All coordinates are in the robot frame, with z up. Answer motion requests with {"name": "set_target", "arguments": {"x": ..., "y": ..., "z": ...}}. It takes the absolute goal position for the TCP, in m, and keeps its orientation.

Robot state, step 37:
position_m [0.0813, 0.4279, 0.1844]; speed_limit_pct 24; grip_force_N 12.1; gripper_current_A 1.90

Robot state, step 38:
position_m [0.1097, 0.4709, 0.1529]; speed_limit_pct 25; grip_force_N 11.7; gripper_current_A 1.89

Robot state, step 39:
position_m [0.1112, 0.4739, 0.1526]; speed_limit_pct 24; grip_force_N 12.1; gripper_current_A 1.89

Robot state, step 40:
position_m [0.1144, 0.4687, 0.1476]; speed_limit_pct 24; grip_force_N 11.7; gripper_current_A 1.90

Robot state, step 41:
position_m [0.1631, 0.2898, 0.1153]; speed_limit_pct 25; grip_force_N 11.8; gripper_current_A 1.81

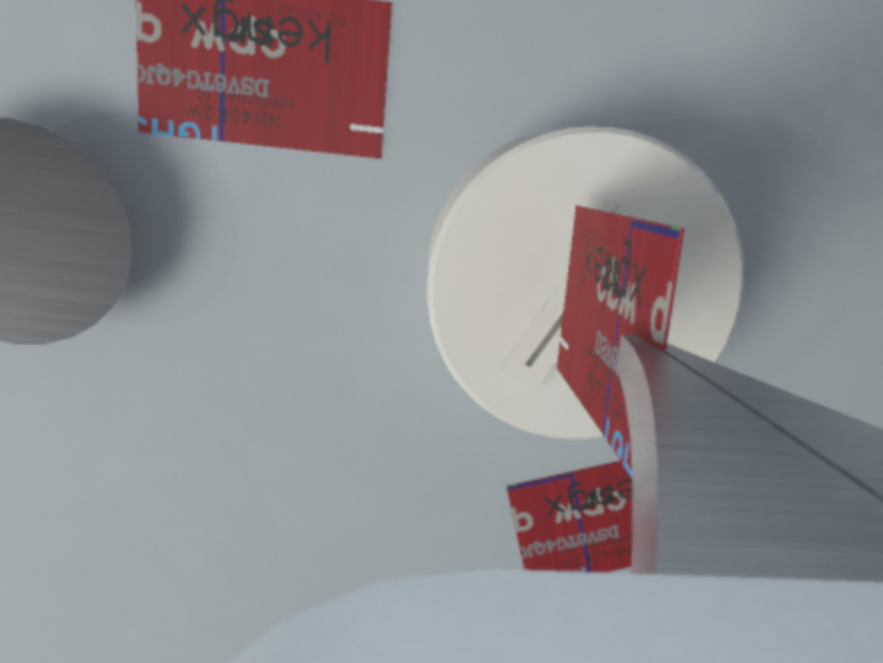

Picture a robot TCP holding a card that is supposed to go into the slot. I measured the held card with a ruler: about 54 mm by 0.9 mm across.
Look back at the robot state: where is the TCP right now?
[0.1631, 0.2898, 0.1153]

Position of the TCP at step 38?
[0.1097, 0.4709, 0.1529]
